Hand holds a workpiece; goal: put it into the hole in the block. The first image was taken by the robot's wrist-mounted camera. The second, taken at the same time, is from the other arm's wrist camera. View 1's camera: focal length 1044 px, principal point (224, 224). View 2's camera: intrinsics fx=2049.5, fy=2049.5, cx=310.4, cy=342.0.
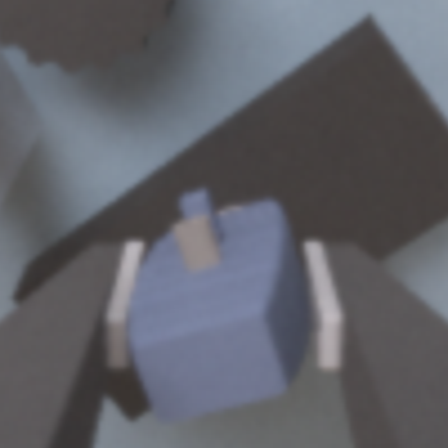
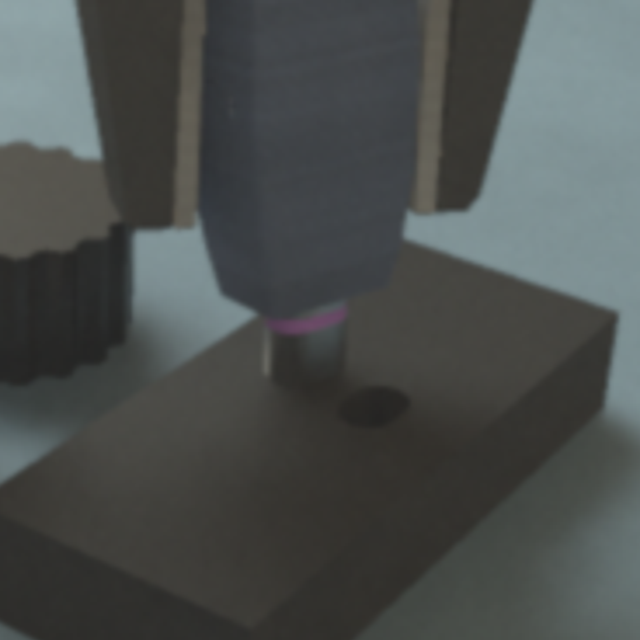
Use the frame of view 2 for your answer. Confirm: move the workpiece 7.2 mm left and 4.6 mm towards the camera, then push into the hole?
No. That move goes the wrong way. Swing the workpiece's back end 4.9° right and 6.1° towards the camera, pivoting on its tip. Twist it 19.6° counterclockwise, as seen from its back end. Shift the workpiece 7.2 mm right and 4.6 mm towards the camera. Then slide it straight in.
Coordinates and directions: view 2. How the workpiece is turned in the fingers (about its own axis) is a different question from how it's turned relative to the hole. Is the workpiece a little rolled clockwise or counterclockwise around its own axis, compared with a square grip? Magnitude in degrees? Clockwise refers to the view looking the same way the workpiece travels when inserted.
18.0° counterclockwise
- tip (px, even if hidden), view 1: (237, 223)
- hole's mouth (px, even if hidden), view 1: (267, 261)
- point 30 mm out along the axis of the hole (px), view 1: (269, 362)
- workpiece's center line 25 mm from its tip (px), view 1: (227, 278)
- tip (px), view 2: (306, 373)
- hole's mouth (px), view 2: (373, 406)
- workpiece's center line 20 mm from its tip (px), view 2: (303, 190)
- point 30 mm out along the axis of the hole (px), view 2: (399, 136)
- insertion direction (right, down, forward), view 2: [-0.07, 0.87, 0.49]
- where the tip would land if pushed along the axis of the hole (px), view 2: (306, 377)
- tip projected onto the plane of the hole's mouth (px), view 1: (238, 222)
